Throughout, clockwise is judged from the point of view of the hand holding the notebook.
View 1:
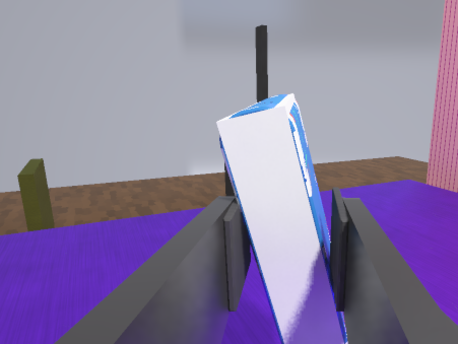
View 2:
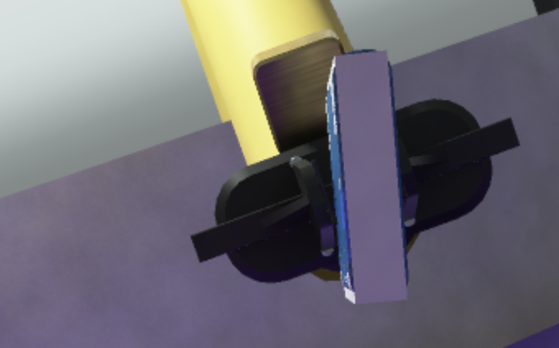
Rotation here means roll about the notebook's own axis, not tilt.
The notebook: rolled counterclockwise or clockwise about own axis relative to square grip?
Counterclockwise
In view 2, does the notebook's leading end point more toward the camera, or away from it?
Toward
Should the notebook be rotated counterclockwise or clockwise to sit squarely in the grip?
Clockwise
